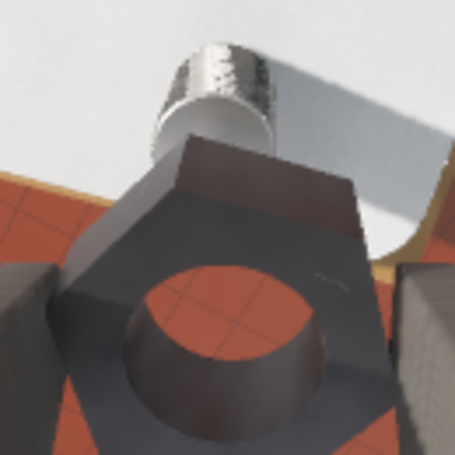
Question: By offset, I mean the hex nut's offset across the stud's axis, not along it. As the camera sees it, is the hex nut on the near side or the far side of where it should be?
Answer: the far side

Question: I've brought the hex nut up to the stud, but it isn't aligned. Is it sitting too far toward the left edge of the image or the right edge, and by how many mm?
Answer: The right edge, 3.6 mm

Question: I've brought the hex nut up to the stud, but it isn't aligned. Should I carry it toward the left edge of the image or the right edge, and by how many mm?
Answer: The left edge, 3.6 mm
